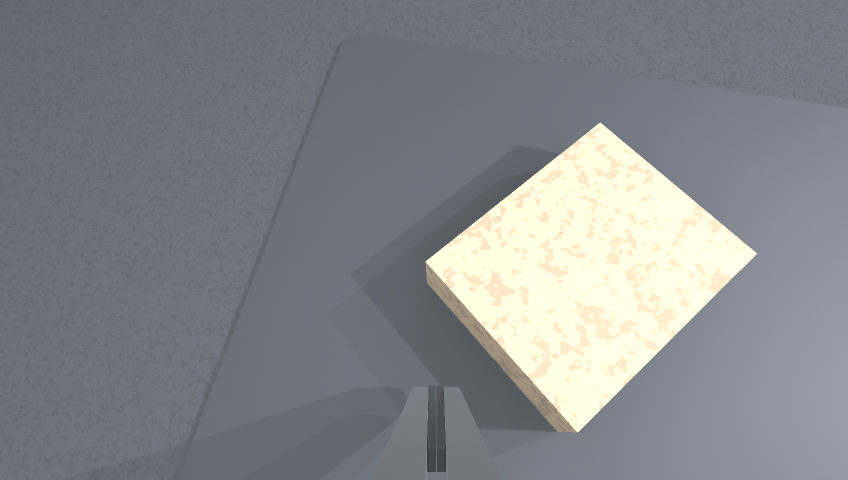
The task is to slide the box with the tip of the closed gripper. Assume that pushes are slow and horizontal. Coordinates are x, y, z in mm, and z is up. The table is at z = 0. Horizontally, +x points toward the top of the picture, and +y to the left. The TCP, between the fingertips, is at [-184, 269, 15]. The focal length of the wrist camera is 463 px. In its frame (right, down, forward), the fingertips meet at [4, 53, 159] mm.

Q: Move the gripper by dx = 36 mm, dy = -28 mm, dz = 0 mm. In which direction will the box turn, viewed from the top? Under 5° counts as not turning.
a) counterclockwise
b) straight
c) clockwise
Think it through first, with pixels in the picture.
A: The push goes from [436, 395] to [511, 292].
In the picture, it goes mostly up.
The center of mass is at [579, 269].
The push's line passes left of the center of mass.
Pushing up, left of the center of mass, turns it clockwise.
Answer: c
